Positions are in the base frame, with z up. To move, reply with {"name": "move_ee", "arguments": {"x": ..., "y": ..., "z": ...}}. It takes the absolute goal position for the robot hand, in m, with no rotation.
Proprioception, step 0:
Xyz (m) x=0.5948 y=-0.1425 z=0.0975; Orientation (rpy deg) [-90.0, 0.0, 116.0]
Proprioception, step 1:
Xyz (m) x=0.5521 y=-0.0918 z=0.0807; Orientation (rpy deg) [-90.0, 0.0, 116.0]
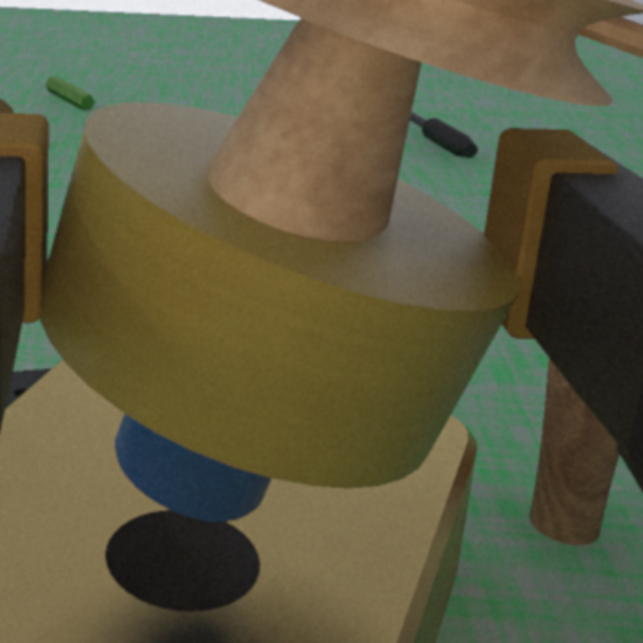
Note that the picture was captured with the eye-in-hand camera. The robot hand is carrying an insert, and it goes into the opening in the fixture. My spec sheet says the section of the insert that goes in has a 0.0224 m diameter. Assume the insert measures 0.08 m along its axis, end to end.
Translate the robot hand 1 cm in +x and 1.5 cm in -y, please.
{"name": "move_ee", "arguments": {"x": 0.5621, "y": -0.1068, "z": 0.0807}}
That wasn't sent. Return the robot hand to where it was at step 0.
{"name": "move_ee", "arguments": {"x": 0.5948, "y": -0.1425, "z": 0.0975}}
